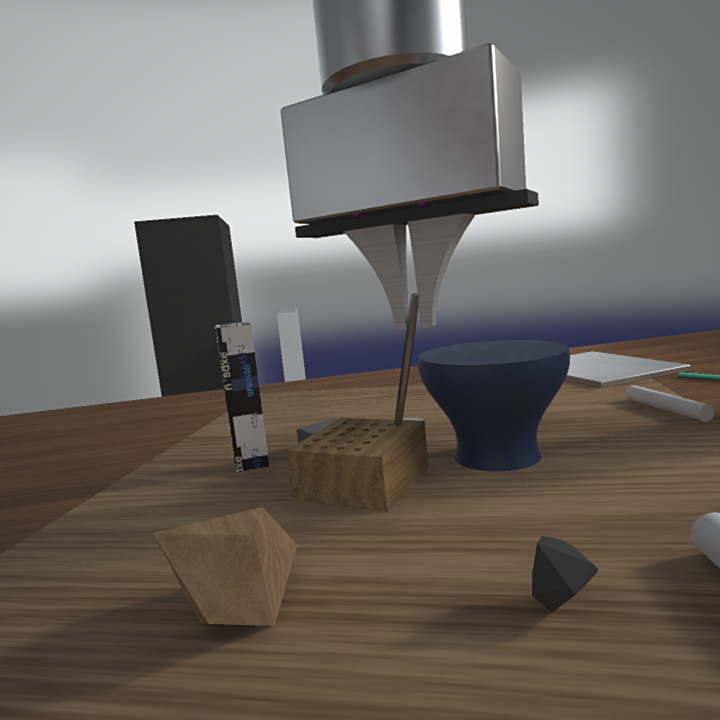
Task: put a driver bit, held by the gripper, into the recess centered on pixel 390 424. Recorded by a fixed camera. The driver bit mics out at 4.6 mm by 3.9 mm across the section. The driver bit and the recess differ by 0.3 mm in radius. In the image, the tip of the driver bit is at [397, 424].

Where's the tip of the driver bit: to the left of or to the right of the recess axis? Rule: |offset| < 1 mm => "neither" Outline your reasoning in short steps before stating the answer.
Tip at [397, 424], recess at [390, 424]
Gap along the axis ≈ 1.7 mm
Pushed straight in, it lands at [398, 427]
Its miss has a component of 7.7 px right
Scale that way ≈ 1.82 px/mm
Offset = 7.7 / 1.82 = 4.2 mm
=> right

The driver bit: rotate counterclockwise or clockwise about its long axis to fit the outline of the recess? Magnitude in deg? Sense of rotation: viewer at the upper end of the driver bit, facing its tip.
Unclear from this view: somewhere between 4° clockwise and 52° counterclockwise. I'd look again from closer, or from another side.

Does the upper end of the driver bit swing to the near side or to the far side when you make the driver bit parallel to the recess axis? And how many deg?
17° to the far side

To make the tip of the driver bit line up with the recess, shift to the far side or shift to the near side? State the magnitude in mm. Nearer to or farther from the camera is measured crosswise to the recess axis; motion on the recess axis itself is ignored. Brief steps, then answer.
Tip at [397, 424], recess at [390, 424]
Gap along the axis ≈ 1.7 mm
Pushed straight in, it lands at [398, 427]
Its miss has a component of 3.5 px to the near side
Scale that way ≈ 0.51 px/mm
Offset = 3.5 / 0.51 = 6.9 mm
=> 6.9 mm to the far side

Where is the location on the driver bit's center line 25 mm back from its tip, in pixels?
[403, 384]

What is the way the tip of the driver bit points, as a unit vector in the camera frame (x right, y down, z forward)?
[-0.09, 0.90, 0.44]

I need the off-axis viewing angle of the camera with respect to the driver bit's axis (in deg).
58

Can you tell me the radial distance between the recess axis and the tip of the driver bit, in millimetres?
8.0
